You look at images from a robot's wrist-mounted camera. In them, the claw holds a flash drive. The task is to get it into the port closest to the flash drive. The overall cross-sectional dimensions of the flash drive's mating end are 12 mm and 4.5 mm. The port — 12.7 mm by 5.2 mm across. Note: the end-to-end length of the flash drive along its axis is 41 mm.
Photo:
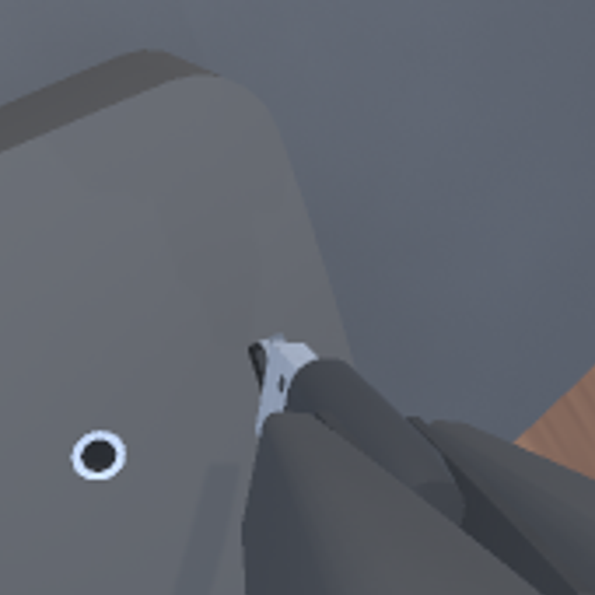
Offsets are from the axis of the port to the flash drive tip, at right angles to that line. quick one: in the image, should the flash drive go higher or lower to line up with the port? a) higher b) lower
b

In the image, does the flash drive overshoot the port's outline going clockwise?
Yes.

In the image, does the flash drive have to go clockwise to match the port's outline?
No.

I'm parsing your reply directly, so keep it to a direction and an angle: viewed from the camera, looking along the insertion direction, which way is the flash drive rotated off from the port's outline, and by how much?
clockwise 28°

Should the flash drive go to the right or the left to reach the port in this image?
The right
